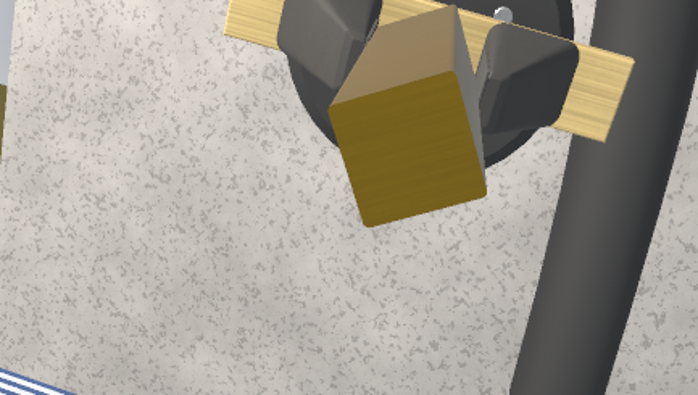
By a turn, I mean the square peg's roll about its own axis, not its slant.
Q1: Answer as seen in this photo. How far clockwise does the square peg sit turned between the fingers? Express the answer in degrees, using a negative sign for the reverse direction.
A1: -32
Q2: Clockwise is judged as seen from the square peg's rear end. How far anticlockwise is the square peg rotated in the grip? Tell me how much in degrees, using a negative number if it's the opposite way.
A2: -32
